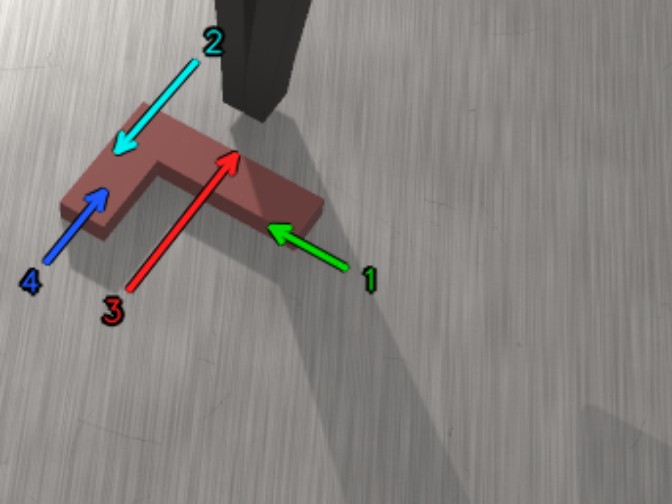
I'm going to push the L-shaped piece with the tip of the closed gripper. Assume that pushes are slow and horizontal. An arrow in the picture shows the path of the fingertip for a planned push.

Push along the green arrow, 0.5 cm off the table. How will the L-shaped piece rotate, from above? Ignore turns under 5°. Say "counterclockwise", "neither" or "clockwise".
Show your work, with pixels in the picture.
The push goes from (345, 267) to (271, 227).
In the picture, it goes mostly left.
The center of mass is at (184, 179).
The push's line passes through the center of mass.
Pushing left, through the center of mass, slides it with almost no turn.
Answer: neither
